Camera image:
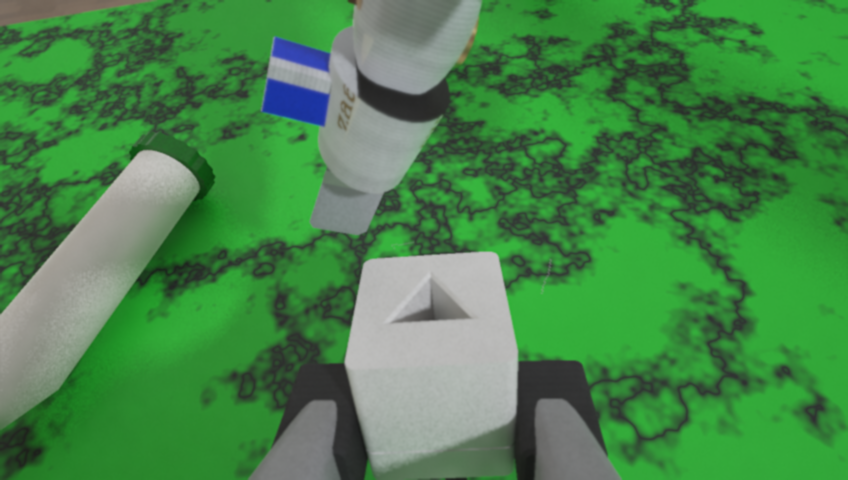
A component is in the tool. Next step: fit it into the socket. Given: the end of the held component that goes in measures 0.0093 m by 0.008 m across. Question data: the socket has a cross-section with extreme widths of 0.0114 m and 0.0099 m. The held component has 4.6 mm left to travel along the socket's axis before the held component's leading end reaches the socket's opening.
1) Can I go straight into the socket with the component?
No. Tilt the component's back end 24° left and 18° away from the camera, pivoting on its tip. Twist it 10° clockwise, as seen from its back end. Move the component 12.2 mm right and 19.0 mm towards the camera. Then guide it straight in.
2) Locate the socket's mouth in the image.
(430, 302)
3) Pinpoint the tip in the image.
(335, 221)
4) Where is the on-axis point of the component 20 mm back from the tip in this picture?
(371, 125)
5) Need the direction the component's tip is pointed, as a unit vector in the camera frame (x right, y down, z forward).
[-0.37, 0.64, 0.67]
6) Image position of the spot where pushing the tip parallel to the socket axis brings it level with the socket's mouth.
(340, 244)
